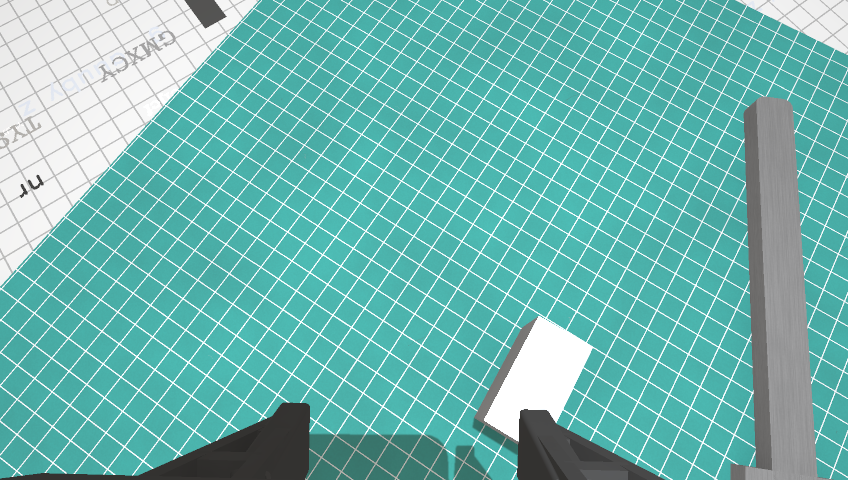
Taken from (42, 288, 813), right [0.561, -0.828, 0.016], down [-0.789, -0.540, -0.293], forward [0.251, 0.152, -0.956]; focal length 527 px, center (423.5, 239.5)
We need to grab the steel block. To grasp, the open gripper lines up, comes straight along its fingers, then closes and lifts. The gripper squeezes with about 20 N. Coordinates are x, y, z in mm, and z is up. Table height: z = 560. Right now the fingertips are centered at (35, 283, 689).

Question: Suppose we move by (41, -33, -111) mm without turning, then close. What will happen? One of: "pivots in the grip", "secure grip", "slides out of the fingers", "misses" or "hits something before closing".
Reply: secure grip

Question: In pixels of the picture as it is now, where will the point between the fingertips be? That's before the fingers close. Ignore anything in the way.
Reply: (529, 384)

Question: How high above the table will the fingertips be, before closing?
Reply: 18 mm
